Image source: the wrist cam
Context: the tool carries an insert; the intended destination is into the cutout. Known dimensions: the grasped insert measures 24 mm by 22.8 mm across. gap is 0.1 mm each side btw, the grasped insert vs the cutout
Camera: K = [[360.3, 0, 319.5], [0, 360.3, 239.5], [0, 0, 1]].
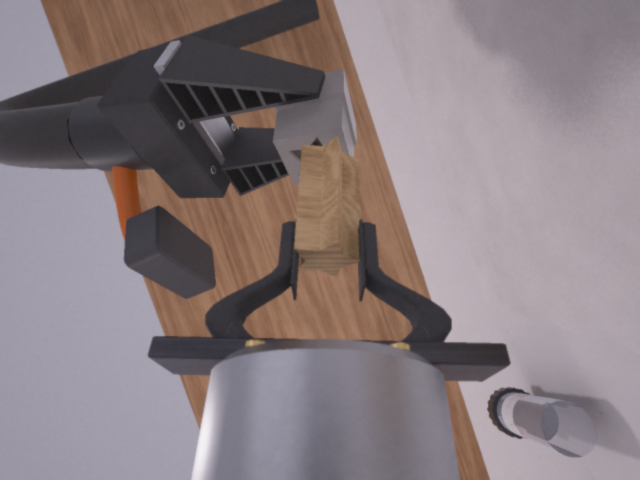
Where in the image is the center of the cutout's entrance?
(315, 159)
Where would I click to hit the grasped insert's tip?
(327, 158)
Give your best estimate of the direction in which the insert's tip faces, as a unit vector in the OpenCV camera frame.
[0.02, -0.84, 0.55]
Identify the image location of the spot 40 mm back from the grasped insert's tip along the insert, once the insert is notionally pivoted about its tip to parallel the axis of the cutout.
(326, 239)
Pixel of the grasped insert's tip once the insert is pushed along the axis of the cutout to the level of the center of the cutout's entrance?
(328, 133)
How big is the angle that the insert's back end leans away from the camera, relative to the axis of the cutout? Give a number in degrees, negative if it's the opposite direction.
0
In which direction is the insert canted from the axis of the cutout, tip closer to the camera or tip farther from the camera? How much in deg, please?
0 degrees
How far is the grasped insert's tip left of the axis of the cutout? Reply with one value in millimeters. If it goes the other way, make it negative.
-5.2
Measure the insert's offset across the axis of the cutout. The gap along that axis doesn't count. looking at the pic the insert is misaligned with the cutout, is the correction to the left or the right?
to the left
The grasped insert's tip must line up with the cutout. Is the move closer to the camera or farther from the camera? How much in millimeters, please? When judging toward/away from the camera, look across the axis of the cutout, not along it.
Farther, 16.0 mm
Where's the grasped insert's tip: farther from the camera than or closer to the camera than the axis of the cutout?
Closer
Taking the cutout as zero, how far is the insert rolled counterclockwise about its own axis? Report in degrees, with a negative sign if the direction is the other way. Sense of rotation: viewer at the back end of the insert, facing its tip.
-14
